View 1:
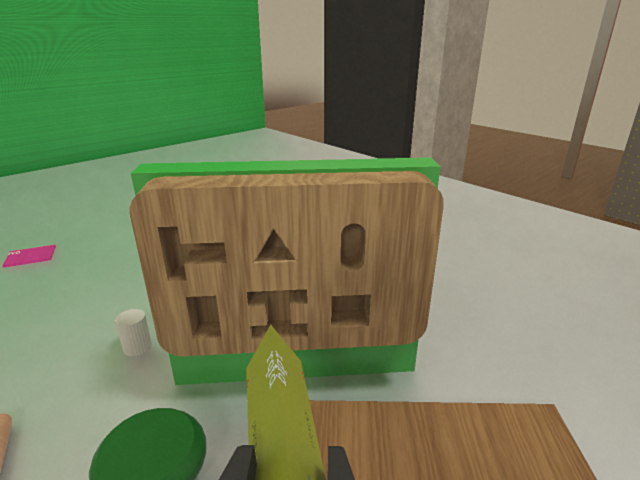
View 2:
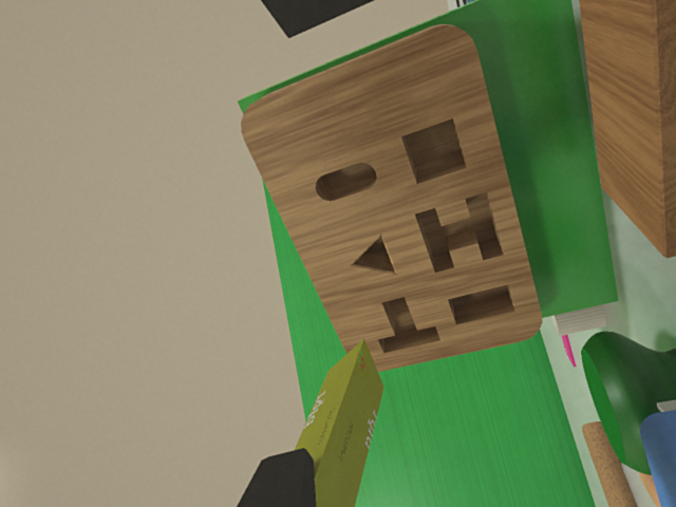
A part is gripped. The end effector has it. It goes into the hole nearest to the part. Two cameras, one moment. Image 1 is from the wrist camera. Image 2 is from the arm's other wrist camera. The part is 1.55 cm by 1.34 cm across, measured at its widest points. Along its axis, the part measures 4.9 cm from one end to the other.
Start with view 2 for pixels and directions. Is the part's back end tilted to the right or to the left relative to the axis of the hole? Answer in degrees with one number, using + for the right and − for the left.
-7

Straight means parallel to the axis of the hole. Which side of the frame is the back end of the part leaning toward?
Left

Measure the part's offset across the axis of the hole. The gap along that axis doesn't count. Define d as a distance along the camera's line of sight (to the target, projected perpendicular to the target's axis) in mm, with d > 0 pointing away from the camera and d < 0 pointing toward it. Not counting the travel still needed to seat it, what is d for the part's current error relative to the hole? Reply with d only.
-0.6

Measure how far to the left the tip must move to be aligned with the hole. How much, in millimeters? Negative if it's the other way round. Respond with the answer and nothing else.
-1.1

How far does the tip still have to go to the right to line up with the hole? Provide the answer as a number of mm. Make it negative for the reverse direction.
1.1

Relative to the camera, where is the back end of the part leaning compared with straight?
Toward the camera
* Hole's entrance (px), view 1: (274, 251)
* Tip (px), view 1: (272, 351)
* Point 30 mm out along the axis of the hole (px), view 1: (272, 292)
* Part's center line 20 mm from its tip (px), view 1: (279, 402)
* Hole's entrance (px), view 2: (376, 258)
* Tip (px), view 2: (358, 365)
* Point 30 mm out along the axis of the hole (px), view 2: (370, 302)
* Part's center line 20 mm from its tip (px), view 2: (339, 420)
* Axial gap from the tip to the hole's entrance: 60.4 mm
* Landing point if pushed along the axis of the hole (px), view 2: (373, 256)
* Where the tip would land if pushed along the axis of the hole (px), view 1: (277, 249)
